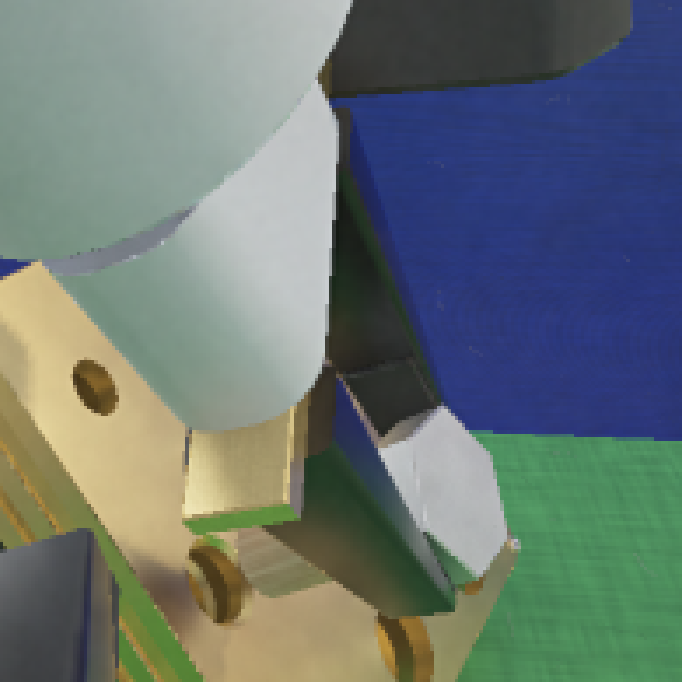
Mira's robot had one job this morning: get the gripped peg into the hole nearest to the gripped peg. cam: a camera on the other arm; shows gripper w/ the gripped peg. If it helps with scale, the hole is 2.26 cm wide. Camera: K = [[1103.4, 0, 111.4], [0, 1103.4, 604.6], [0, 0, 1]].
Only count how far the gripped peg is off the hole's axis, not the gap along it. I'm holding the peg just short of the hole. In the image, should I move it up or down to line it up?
down

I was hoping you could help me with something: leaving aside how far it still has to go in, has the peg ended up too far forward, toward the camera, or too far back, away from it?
forward

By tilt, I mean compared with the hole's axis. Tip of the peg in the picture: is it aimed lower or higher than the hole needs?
higher

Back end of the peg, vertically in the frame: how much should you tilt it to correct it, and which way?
3°, up
